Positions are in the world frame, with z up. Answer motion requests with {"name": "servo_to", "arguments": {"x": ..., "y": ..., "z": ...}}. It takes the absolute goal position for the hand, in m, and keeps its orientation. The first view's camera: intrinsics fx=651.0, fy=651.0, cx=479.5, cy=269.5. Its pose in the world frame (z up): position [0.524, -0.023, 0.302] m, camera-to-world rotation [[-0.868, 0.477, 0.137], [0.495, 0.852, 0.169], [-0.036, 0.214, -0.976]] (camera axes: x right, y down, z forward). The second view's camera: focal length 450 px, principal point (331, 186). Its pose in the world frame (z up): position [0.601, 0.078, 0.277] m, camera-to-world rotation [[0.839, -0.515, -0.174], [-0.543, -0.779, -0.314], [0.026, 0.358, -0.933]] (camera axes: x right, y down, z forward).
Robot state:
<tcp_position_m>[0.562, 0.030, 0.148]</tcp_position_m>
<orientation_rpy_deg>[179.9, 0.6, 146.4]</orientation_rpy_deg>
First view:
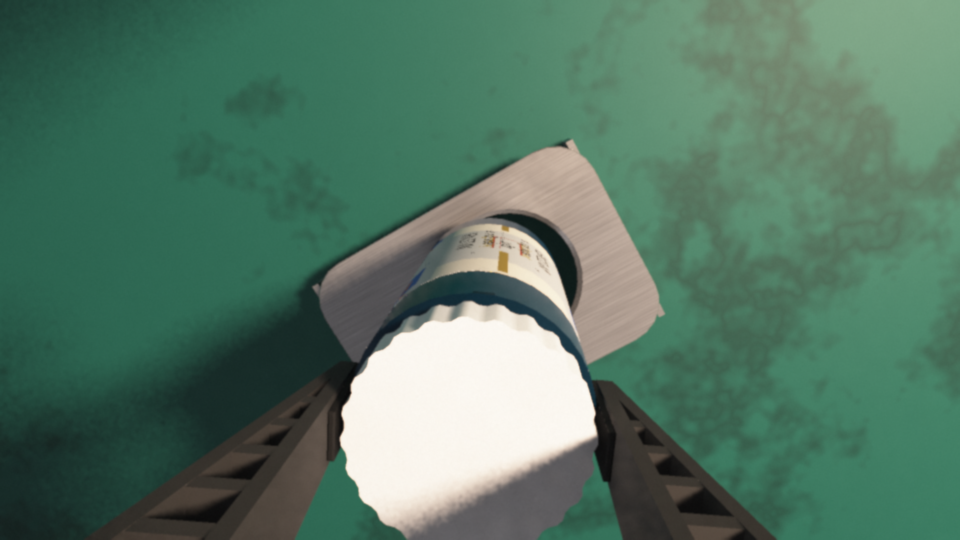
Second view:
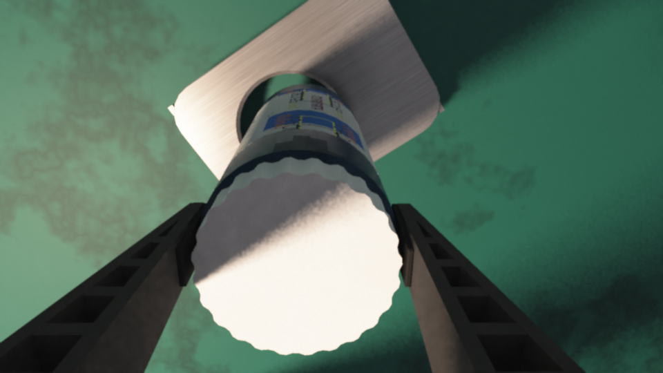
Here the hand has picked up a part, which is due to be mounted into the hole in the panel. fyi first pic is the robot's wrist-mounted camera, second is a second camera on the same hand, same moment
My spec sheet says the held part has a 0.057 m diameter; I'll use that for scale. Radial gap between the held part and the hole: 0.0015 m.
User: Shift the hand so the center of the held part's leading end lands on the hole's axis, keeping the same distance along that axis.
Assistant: {"name": "servo_to", "arguments": {"x": 0.556, "y": 0.036, "z": 0.148}}
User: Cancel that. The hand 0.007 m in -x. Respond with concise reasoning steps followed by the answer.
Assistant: Now at [0.562, 0.030, 0.148]
Move by [-0.007, 0.000, 0.000]
x: 0.562 - 0.007 = 0.555
y: 0.030 + 0.000 = 0.030
z: 0.148 + 0.000 = 0.148
Final answer: {"name": "servo_to", "arguments": {"x": 0.555, "y": 0.030, "z": 0.148}}
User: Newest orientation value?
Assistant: [179.9, 0.6, 146.4]
